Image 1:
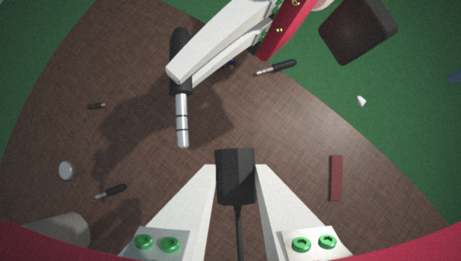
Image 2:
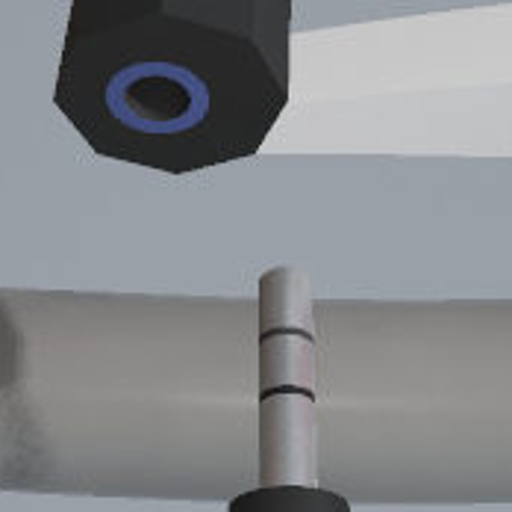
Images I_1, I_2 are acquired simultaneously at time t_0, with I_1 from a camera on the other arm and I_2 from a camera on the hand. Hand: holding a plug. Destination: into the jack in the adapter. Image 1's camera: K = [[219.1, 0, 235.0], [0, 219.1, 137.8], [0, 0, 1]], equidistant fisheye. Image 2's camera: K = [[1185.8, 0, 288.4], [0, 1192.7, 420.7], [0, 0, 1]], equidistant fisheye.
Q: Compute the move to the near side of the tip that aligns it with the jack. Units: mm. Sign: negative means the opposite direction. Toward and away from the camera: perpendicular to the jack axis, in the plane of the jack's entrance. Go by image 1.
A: -13.9
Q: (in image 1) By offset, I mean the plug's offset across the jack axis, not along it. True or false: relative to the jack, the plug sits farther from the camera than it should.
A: False
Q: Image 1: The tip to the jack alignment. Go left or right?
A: Right
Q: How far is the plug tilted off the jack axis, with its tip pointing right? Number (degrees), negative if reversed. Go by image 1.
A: 1
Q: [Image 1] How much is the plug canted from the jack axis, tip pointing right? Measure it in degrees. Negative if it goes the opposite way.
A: 1
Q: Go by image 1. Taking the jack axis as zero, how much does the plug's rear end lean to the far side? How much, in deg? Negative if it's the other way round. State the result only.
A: -2
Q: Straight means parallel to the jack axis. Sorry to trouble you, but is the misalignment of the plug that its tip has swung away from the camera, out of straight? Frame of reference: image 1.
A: Yes
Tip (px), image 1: (183, 148)
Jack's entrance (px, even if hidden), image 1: (234, 149)
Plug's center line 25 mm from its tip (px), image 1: (181, 102)
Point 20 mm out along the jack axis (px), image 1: (232, 116)
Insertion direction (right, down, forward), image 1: [0.06, 0.99, -0.10]
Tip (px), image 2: (284, 275)
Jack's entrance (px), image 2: (157, 98)
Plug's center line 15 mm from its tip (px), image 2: (286, 386)
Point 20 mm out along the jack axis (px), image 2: (139, 259)
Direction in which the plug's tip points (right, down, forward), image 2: [-0.01, -0.90, 0.44]
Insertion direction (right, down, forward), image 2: [0.02, -0.89, 0.47]
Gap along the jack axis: 1.2 mm
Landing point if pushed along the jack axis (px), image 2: (285, 267)
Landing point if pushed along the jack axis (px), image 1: (183, 150)
